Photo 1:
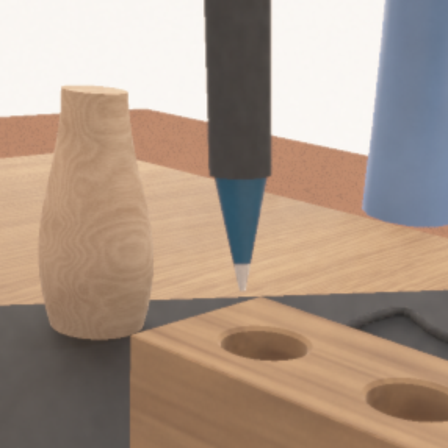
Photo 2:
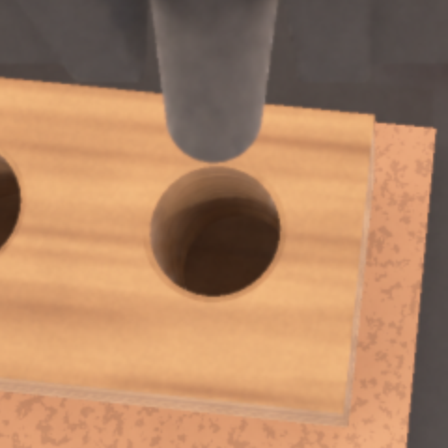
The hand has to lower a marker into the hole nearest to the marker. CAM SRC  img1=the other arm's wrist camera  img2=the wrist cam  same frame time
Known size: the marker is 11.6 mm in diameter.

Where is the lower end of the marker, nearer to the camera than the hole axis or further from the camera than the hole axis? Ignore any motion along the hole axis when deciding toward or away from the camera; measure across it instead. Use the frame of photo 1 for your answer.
nearer
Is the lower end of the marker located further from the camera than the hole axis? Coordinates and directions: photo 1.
no
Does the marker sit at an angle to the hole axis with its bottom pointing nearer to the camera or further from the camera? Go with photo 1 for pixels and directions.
nearer
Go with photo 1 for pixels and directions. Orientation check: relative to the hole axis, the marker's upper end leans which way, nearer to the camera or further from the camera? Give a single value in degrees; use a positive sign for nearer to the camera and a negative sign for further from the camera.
-3
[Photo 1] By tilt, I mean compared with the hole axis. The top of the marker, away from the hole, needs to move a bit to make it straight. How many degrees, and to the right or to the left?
5° to the right
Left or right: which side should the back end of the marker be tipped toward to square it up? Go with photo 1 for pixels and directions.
Right
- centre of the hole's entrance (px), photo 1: [265, 342]
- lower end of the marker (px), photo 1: [242, 290]
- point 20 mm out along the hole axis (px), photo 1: [272, 248]
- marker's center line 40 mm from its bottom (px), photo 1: [238, 68]
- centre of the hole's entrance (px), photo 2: [214, 229]
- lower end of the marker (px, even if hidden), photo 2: [214, 152]
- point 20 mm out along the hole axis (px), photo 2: [200, 205]
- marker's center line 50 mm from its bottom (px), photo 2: [214, 54]
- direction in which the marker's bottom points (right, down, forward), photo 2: [-0.09, 0.29, 0.95]
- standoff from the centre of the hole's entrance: 13 mm
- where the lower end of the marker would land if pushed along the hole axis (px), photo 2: [222, 170]
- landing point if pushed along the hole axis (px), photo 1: [238, 351]
